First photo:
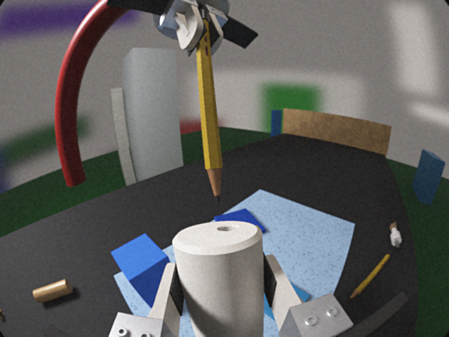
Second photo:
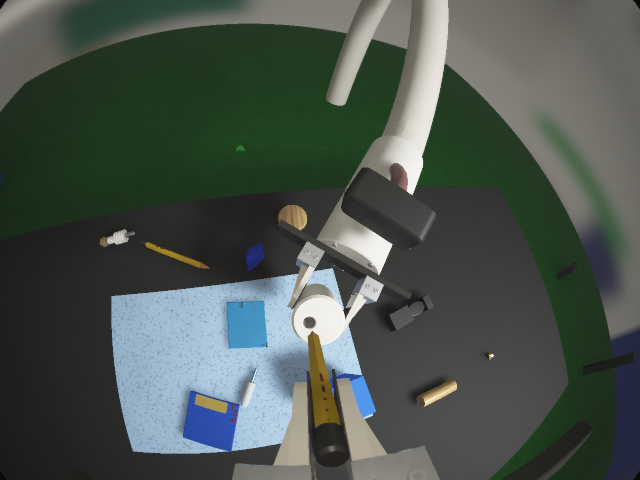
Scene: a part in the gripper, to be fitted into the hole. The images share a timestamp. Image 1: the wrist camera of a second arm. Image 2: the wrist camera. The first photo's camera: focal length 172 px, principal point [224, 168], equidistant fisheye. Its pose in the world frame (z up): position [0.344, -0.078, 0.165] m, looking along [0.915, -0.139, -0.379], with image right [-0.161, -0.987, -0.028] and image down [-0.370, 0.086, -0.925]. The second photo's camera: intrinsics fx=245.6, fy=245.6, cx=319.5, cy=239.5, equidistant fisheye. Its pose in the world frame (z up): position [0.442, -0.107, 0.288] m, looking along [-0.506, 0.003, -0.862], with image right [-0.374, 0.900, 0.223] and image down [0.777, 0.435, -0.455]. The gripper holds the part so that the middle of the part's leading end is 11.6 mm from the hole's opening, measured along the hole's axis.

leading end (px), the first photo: [218, 203]
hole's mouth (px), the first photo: [227, 227]
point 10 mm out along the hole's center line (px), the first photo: [225, 207]
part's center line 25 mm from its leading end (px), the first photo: [212, 150]
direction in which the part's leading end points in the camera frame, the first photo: [0.11, 0.99, -0.01]
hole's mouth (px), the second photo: [309, 322]
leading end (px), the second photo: [312, 331]
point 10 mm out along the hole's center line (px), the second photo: [309, 326]
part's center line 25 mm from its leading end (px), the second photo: [313, 342]
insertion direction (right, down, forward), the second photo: [-0.04, 0.07, 1.00]
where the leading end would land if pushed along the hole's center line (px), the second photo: [312, 326]
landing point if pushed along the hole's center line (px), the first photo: [220, 227]
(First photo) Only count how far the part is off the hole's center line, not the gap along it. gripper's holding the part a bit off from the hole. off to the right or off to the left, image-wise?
to the left
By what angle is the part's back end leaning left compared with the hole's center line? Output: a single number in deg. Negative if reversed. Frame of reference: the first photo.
0.7
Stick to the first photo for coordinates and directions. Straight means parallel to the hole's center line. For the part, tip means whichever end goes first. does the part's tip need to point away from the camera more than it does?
no
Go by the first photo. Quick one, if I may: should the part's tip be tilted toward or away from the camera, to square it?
Toward
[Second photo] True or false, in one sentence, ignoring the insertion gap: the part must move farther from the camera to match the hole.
False, it must not move farther from the camera.
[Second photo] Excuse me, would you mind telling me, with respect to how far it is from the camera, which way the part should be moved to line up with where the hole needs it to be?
Nearer the camera
